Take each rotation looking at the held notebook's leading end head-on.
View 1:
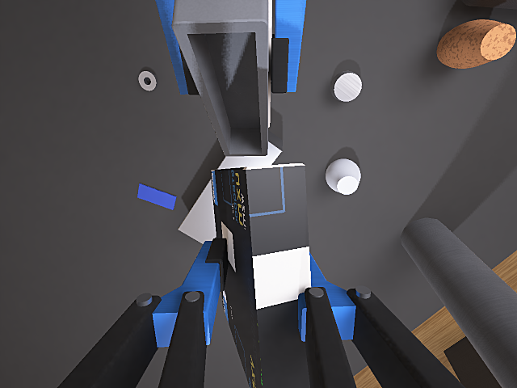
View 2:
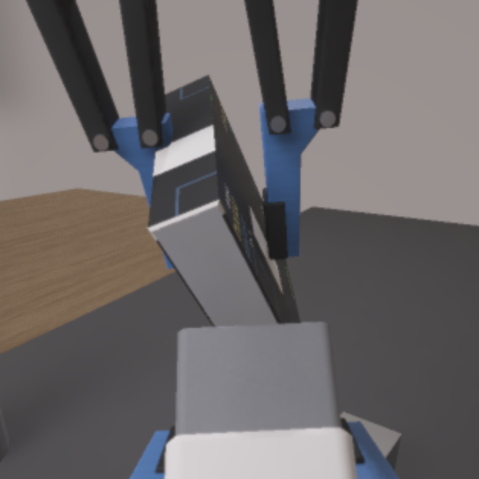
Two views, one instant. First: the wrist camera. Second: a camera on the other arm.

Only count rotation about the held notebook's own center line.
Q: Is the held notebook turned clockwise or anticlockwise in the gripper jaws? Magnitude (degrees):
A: Anticlockwise, 16°
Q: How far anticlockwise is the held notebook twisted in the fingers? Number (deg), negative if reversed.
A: 16
